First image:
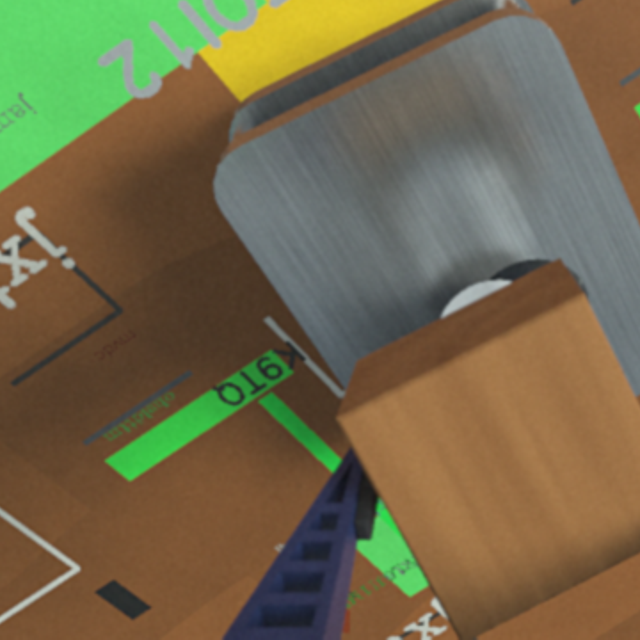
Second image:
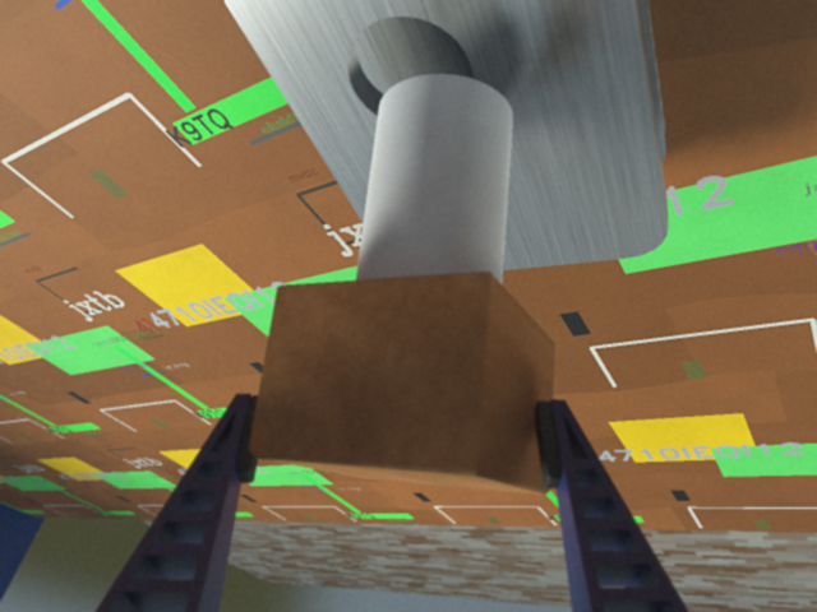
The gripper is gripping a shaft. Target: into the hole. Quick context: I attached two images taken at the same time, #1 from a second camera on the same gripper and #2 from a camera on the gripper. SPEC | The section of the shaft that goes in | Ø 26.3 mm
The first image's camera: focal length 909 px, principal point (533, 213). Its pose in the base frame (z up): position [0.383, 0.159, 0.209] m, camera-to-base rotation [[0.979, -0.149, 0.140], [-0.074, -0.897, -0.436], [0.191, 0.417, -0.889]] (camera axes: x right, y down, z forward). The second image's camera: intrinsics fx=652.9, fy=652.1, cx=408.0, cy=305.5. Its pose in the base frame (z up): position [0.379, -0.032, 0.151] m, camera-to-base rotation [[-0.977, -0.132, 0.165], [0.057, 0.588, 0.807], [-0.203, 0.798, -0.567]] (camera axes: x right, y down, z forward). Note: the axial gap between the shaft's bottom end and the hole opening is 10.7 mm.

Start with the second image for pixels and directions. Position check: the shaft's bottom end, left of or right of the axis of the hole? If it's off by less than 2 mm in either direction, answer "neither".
right

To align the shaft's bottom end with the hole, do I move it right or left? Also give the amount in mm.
9 mm left

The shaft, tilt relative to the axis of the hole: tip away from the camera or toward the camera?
toward

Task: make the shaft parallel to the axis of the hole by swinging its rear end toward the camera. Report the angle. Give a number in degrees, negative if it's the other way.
16

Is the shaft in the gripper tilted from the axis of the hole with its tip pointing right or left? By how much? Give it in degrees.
9° left
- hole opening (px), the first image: (531, 311)
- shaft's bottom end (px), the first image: (497, 340)
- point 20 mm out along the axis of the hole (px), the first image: (550, 361)
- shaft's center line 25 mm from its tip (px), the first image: (504, 376)
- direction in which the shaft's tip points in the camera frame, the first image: [-0.09, -0.13, 0.99]
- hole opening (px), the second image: (409, 77)
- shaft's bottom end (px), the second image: (445, 116)
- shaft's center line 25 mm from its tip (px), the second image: (433, 232)
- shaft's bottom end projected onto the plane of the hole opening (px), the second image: (454, 84)
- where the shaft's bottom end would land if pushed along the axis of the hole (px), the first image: (490, 315)

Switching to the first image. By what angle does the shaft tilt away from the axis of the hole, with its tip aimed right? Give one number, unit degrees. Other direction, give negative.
1

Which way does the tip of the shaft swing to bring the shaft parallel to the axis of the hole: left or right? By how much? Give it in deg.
1° left
